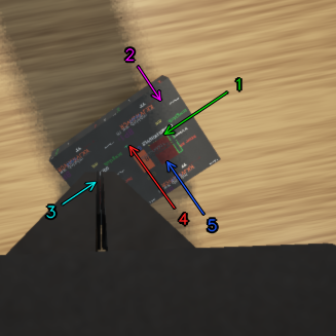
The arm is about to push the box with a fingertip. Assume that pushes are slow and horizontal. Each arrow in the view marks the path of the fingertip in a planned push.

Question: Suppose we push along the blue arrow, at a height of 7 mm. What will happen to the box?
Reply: It slides, and turns counterclockwise by about 15° (seen from above).
